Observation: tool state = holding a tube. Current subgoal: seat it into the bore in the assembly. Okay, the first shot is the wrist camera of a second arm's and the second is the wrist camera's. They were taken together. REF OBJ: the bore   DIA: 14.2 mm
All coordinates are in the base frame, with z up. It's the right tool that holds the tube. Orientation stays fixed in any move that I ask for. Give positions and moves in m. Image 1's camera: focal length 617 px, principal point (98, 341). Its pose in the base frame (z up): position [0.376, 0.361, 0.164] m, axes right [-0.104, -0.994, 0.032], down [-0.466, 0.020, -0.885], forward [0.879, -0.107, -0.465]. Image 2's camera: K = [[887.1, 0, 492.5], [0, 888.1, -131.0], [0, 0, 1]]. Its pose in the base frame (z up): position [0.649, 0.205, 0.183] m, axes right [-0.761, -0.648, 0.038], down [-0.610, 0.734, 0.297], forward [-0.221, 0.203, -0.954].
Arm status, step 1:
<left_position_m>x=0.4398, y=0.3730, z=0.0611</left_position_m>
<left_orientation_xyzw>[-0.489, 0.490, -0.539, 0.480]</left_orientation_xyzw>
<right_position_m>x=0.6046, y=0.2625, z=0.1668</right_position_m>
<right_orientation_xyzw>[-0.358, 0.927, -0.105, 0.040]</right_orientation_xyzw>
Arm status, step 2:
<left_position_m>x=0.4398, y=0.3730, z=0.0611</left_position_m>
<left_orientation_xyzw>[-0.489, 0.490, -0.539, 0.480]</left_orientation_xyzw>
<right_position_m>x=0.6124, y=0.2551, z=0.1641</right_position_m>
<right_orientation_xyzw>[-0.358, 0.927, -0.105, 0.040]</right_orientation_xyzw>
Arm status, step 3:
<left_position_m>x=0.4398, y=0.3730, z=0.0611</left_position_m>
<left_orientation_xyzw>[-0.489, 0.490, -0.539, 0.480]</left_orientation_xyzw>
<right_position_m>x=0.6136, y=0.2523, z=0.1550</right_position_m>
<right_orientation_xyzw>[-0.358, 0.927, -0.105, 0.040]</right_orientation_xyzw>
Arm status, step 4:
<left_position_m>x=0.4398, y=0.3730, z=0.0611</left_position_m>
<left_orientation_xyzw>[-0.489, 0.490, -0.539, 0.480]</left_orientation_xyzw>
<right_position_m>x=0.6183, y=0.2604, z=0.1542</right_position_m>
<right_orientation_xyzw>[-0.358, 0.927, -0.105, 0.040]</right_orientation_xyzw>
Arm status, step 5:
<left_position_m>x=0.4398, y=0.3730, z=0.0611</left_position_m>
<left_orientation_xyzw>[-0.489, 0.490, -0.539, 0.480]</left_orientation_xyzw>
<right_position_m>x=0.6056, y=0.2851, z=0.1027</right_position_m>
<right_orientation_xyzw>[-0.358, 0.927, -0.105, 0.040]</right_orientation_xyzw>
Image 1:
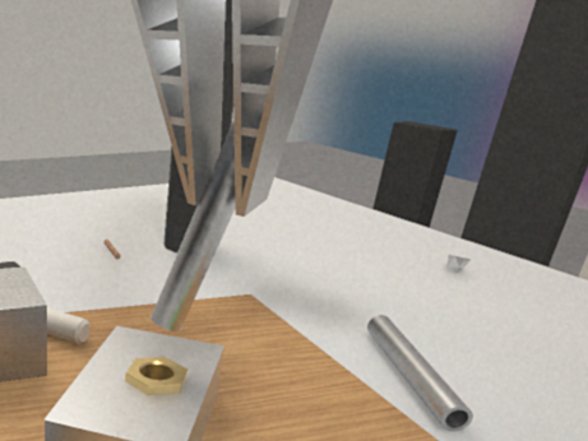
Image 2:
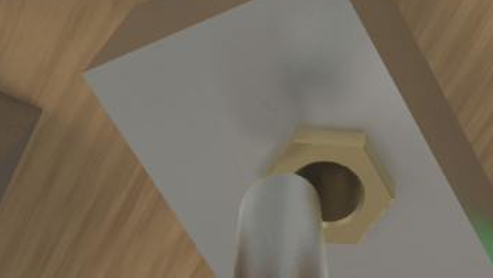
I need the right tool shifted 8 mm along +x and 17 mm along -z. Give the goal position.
x=0.6136, y=0.2851, z=0.0857
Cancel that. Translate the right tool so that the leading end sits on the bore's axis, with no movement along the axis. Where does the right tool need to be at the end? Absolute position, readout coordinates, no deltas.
x=0.5954, y=0.2895, z=0.1027
